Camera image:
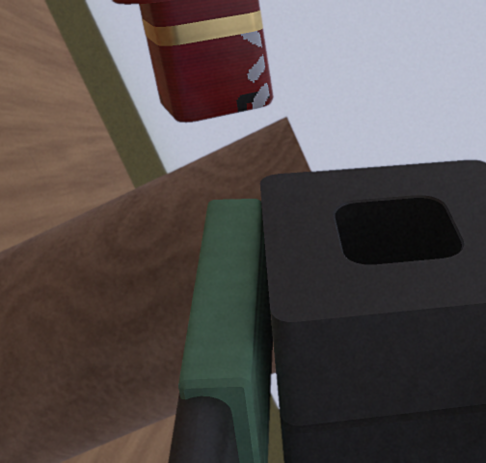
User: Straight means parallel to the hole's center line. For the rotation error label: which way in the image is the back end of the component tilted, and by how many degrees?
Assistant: Left, 5°

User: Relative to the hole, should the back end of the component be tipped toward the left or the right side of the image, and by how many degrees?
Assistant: Toward the right side, 5 degrees

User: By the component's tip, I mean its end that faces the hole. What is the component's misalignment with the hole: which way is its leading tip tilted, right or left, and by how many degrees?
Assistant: Right, 5 degrees

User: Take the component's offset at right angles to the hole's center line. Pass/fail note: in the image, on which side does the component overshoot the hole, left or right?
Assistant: Left

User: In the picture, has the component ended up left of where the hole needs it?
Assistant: Yes

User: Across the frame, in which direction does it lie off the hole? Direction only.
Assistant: left

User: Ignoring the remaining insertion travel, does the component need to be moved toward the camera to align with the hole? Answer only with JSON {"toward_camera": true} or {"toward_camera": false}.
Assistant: {"toward_camera": true}

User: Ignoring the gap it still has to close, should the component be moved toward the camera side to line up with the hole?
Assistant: Yes

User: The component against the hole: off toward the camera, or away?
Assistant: away

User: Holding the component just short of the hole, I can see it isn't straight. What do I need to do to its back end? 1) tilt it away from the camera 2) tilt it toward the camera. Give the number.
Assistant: 2

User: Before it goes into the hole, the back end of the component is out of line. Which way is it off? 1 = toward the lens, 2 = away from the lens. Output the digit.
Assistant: 2
